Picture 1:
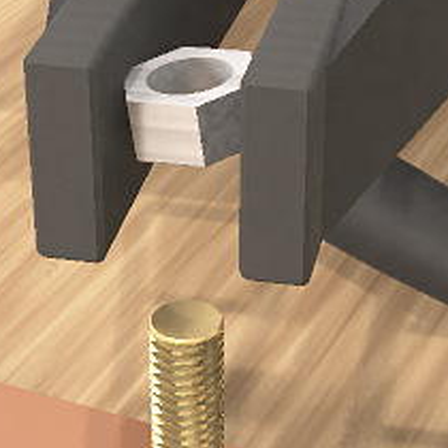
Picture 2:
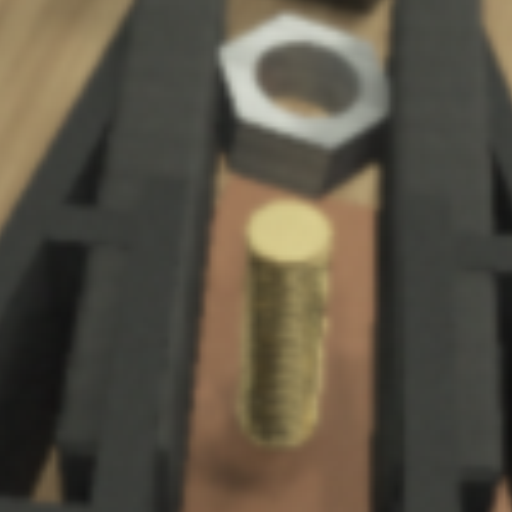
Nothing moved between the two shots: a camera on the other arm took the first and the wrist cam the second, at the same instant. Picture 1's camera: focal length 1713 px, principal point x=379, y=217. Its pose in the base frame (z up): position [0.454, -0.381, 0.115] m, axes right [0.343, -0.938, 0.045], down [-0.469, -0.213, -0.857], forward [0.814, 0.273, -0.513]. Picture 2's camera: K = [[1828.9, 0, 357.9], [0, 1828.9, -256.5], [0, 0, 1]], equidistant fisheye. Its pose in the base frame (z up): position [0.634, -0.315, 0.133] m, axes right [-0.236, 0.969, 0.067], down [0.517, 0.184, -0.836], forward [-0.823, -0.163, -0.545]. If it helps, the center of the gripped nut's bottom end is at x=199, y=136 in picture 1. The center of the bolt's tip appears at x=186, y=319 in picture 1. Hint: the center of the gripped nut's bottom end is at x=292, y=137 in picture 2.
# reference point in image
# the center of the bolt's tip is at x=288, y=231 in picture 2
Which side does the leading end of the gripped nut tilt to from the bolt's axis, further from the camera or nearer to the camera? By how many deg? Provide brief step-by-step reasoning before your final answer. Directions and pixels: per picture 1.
Leading end at x=199, y=136
10 mm back along its center line: x=179, y=14
If it were straight, that would be at x=198, y=15
The difference has a component of 2.1 px further from the camera
At about 5.71 px/mm, that's 2.1 / 5.71 = 0.4 mm
Its top leans asin(0.4 / 10) = 2° that way, so its leading end points nearer to the camera
Answer: nearer, 2°

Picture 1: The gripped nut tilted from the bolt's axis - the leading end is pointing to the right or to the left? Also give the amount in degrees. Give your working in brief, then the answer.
Leading end at x=199, y=136
10 mm back along its center line: x=179, y=14
If it were straight, that would be at x=198, y=15
The difference has a component of 18.0 px to the left
At about 13.86 px/mm, that's 18.0 / 13.86 = 1.3 mm
Its top leans asin(1.3 / 10) = 7° that way, so its leading end points to the right
Answer: right, 7°

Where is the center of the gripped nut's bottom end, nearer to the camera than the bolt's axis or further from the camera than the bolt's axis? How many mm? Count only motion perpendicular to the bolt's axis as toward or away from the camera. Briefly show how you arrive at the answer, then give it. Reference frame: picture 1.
Picture 1: leading end at x=199, y=136, bolt at x=186, y=319
Picture 2: leading end at x=292, y=137, bolt at x=288, y=231
Let g be the gap along the axis, d the offset away from picture 1's camera, and s the offset to the right in picture 1
s ≈ 1.2 mm
In picture 1 it looks 13.8 mm out along the axis: 0.83 g + 0.56 d = 13.8
In picture 2 it looks 5.7 mm out along the axis: 0.66 g - 0.73 d - 0.17 s = 5.7
Solving: g = 13.7 mm, d = 4.3 mm
Answer: further, 4.3 mm

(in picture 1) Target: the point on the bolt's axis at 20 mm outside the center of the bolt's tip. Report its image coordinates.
x=182, y=88

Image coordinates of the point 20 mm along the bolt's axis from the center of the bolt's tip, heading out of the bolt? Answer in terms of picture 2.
x=302, y=12

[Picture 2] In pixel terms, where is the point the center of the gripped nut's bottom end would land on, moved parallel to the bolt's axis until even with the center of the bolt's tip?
x=283, y=281

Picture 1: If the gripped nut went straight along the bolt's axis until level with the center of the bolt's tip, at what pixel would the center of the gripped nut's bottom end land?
x=200, y=288
